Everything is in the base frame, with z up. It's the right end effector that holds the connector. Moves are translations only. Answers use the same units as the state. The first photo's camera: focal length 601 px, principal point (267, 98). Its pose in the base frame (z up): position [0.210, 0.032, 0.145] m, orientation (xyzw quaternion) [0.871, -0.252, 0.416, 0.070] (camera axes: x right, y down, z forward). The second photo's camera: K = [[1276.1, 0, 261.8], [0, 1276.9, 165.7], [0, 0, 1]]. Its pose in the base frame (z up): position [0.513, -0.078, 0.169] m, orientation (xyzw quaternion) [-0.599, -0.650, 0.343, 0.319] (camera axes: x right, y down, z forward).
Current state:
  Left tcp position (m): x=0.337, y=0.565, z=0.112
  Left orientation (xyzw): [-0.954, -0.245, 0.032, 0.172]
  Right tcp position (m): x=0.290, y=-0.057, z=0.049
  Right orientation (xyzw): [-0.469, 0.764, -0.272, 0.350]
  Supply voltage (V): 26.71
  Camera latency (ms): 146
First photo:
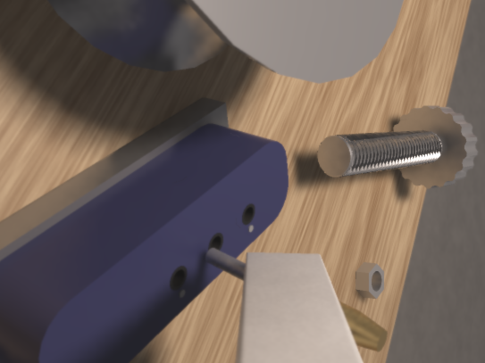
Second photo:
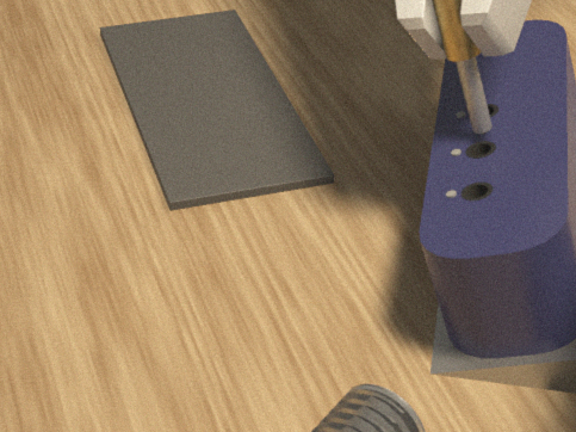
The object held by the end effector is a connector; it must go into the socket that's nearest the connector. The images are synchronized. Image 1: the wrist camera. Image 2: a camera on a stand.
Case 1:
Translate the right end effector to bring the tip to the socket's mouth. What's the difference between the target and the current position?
x=0.005, y=-0.001, z=-0.002
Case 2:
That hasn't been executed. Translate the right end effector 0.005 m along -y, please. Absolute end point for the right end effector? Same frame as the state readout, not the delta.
x=0.290, y=-0.062, z=0.049
